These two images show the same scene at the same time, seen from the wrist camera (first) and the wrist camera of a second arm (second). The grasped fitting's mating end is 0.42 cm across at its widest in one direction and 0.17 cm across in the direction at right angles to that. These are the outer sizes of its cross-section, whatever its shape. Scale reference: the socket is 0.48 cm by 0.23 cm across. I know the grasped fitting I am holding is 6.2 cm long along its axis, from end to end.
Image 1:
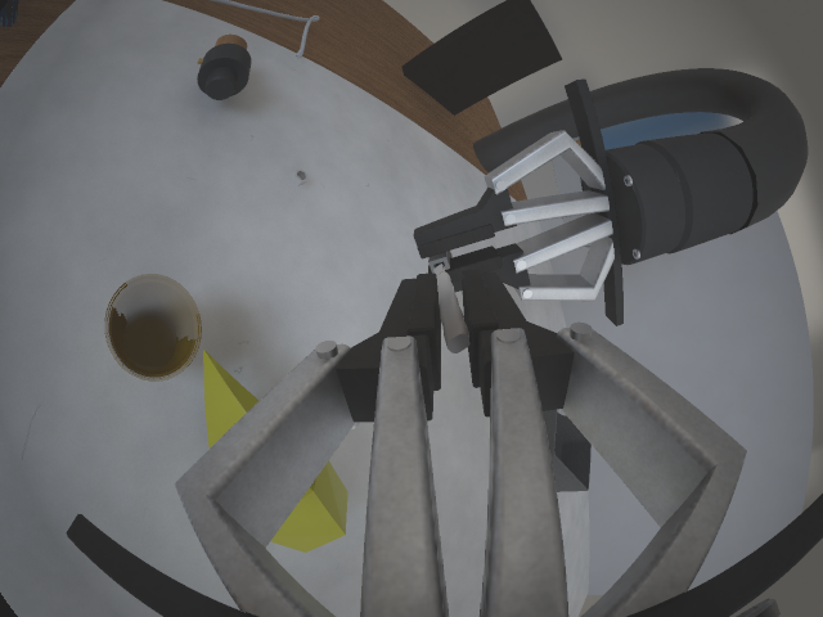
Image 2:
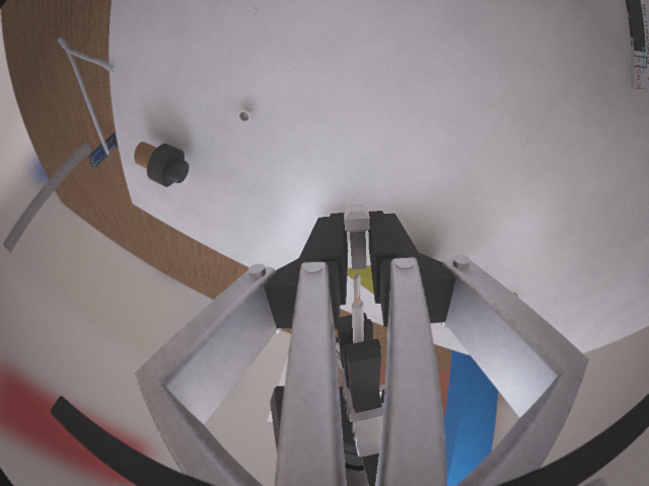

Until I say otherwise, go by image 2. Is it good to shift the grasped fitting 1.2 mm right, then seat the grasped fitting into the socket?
No. Swing the grasped fitting's back end 5 degrees farther from the camera, pivoting on its tip. Roll it 18 degrees clockwise, as seen from its back end. Then make that move, and slide it straight in.
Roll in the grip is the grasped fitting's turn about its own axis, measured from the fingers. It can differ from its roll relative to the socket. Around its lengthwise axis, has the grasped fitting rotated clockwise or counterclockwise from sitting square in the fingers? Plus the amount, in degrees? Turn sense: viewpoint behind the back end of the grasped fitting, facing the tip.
Unclear from this view: probably between 11 degrees counterclockwise and 43 degrees counterclockwise. I'd look again from closer, or from another side.
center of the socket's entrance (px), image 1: (439, 265)
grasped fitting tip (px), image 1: (438, 267)
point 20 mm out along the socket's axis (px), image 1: (439, 282)
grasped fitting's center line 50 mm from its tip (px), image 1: (453, 322)
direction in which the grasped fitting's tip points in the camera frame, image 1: [-0.03, -0.40, 0.92]
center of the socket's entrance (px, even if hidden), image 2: (359, 263)
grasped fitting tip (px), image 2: (356, 276)
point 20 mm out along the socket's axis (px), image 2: (360, 300)
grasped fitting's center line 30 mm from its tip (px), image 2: (358, 328)
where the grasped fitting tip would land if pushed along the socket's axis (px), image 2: (356, 263)
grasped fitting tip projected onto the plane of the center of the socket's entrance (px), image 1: (438, 262)
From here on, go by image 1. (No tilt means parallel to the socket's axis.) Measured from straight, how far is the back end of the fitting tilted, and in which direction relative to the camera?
2°, toward the camera
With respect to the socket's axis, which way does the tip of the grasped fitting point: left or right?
left
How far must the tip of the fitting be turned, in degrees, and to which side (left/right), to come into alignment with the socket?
5 degrees, right
